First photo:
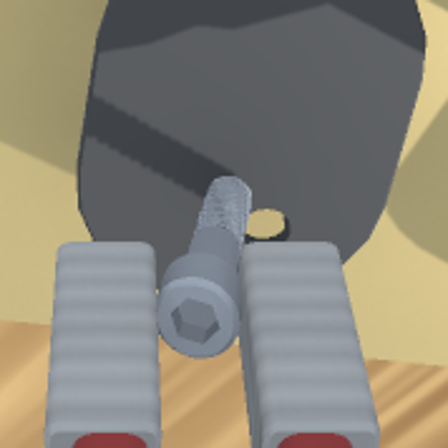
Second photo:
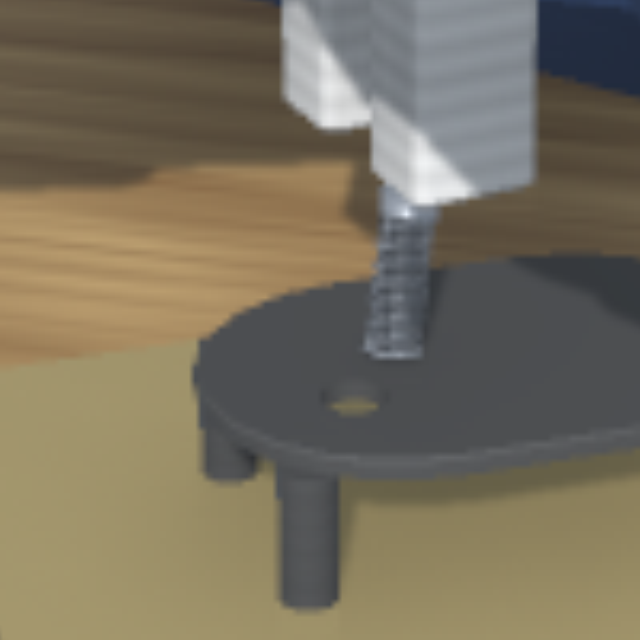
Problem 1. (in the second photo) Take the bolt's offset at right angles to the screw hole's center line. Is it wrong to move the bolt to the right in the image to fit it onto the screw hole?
Yes

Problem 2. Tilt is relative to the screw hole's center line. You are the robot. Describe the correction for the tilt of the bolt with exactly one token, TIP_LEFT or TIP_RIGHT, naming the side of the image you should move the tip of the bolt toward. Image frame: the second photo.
TIP_RIGHT

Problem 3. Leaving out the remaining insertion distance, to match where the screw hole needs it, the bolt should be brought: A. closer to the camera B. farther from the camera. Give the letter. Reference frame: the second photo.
A

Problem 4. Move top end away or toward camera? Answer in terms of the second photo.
toward

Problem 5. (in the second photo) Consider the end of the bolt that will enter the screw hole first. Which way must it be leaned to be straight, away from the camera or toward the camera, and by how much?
Away from the camera, 18°
